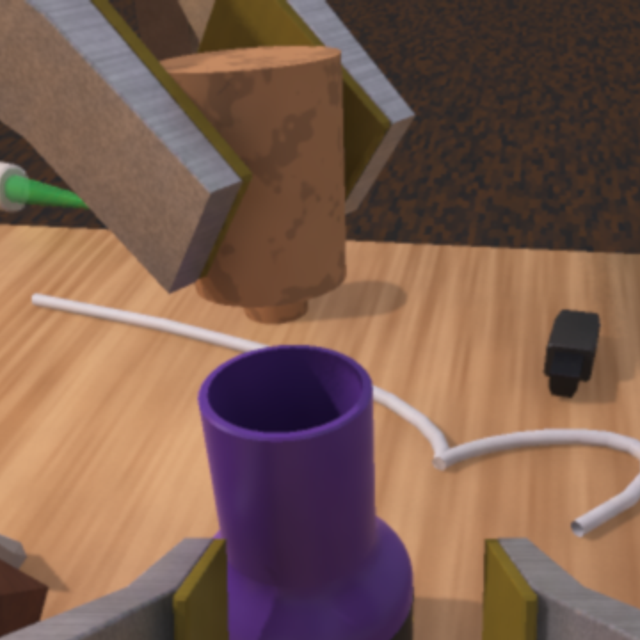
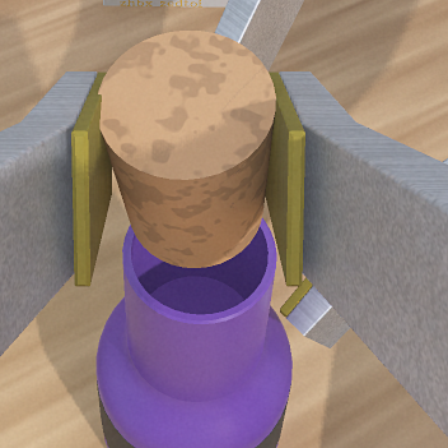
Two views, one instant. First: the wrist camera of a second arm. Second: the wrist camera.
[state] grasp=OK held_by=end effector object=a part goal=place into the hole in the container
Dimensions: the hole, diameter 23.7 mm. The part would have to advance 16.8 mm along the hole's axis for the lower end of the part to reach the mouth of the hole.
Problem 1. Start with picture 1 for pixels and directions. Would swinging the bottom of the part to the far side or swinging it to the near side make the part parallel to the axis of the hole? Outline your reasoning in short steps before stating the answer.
If it were straight, the part would be seen about 64° from end-on
It's seen about 72° from end-on
Its tail end leans 72 - 64 = 8° to the far side, so its bottom points to the near side
Answer: Far side
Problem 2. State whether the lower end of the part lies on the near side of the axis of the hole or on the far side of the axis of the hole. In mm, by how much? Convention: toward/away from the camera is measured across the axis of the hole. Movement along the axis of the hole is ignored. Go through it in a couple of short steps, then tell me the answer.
Picture 1: bottom at (271, 279), hole at (285, 387)
Picture 2: bottom at (195, 204), hole at (199, 250)
Let g be the gap along the axis, d the offset away from picture 1's camera, and s the offset to the right in picture 1
s ≈ -0.6 mm
In picture 1 it looks 15.3 mm out along the axis: 0.84 g + 0.54 d = 15.3
In picture 2 it looks 7.1 mm out along the axis: 0.53 g - 0.65 d + 0.54 s = 7.1
Solving: g = 16.8 mm, d = 2.3 mm
Answer: Far side, 2.3 mm
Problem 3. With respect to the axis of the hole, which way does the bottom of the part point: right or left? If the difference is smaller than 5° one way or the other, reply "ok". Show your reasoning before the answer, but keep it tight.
Bottom at (271, 279)
20 mm back along its center line: (253, 131)
If it were straight, that would be at (257, 136)
The difference has a component of 3.2 px left
At about 7.76 px/mm, that's 3.2 / 7.76 = 0.4 mm
Its tail end leans asin(0.4 / 20) = 1° that way, so its bottom points right
Answer: ok
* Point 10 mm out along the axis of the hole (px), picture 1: (279, 329)
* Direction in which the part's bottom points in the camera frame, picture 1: [0.06, 0.85, 0.52]
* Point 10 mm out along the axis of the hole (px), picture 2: (201, 217)
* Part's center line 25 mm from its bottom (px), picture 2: (187, 115)
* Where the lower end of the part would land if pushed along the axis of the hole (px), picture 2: (193, 260)
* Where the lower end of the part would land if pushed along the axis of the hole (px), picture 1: (280, 380)
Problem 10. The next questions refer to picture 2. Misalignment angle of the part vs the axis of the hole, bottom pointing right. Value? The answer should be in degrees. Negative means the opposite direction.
+4
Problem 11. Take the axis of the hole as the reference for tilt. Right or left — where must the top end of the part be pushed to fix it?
It must be pushed to the right.
